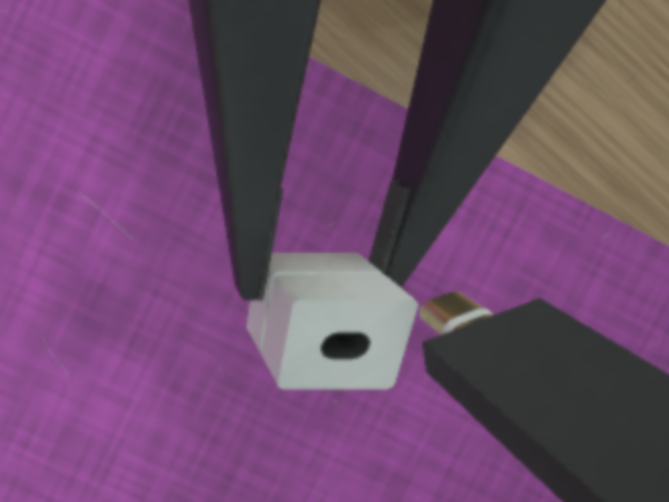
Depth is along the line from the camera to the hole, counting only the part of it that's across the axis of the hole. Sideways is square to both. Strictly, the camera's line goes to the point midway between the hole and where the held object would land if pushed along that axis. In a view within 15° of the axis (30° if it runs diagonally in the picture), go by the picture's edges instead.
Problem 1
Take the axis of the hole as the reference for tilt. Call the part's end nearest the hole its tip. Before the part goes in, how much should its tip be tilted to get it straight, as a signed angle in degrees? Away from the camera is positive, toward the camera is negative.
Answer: +6°

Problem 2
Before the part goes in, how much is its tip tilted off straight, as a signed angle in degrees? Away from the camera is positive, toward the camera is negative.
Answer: -6°

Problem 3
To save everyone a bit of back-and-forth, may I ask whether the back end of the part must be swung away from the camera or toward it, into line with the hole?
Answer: Toward

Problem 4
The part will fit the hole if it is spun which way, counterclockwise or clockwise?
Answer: clockwise

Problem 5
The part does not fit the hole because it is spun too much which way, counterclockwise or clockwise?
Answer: counterclockwise

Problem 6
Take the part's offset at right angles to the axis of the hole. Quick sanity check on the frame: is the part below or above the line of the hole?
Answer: Above

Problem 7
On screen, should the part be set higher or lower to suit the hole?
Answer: lower

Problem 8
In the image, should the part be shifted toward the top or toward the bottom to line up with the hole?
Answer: Toward the bottom

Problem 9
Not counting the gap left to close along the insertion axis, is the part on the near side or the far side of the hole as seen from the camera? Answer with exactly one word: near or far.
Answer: far

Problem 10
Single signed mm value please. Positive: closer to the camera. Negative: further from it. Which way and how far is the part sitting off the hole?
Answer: -4
